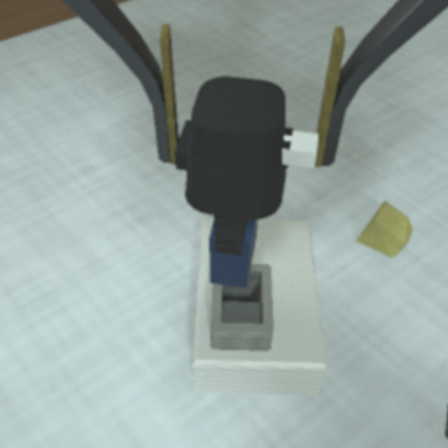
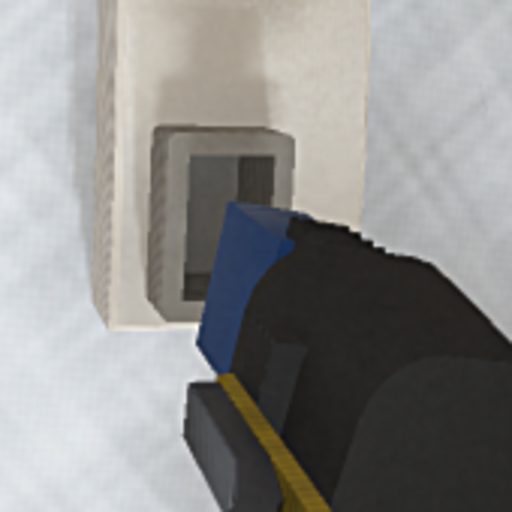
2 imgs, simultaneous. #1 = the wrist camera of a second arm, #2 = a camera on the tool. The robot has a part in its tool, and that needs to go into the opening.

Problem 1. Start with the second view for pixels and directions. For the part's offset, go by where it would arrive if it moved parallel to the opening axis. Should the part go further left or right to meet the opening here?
right

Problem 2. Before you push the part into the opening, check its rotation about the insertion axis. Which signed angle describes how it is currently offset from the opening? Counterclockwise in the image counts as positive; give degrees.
-9°

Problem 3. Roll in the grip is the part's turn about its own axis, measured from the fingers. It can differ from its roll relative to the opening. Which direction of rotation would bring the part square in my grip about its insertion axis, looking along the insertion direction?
Counterclockwise

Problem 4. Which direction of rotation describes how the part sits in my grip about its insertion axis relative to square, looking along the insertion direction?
Clockwise

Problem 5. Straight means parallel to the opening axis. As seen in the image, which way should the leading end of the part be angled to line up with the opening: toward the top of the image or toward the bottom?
bottom

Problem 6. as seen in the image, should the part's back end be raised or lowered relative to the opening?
it should be raised.

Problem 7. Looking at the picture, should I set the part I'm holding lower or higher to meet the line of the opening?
higher

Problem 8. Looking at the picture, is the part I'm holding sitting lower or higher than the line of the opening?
lower
